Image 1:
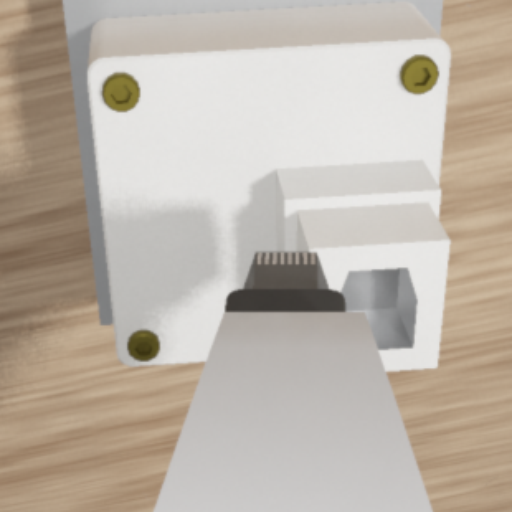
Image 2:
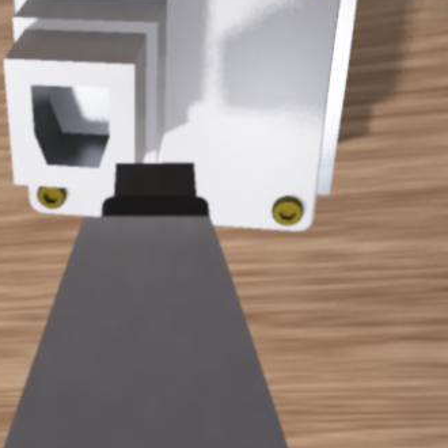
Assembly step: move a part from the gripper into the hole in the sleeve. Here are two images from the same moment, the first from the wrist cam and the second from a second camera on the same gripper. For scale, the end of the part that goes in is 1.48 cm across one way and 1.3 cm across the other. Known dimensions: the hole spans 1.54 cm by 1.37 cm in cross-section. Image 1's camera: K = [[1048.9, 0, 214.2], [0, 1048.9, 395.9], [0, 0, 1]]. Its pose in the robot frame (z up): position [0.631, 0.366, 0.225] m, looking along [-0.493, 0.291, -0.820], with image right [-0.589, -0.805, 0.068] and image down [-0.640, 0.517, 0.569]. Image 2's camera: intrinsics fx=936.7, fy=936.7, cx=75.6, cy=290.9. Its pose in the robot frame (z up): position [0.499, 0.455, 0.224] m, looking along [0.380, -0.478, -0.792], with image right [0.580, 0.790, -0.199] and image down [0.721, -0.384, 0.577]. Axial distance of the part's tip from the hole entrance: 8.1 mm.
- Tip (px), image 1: (286, 294)
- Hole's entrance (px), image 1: (375, 311)
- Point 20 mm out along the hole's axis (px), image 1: (402, 378)
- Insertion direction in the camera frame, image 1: [-0.07, -0.57, 0.82]
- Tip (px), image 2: (154, 200)
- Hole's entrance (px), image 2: (71, 127)
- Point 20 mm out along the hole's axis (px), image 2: (45, 183)
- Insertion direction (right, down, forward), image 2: [0.20, -0.58, 0.79]
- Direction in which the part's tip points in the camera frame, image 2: [0.07, -0.58, 0.81]
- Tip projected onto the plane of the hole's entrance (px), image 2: (160, 177)
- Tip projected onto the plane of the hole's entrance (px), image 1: (279, 269)

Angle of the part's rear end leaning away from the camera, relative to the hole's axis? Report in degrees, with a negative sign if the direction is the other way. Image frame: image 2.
-3

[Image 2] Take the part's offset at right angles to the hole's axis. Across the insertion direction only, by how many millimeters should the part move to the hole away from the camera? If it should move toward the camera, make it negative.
-3.3 mm

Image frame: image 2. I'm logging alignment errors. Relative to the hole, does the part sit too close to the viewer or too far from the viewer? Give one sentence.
It sits too far from the viewer.

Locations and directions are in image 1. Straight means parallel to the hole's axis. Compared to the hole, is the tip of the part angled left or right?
Right.

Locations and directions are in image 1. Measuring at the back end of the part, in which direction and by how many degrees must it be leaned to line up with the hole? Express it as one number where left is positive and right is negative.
-7°

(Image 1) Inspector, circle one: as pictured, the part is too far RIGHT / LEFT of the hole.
Left

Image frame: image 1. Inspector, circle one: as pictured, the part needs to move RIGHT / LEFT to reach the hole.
Right
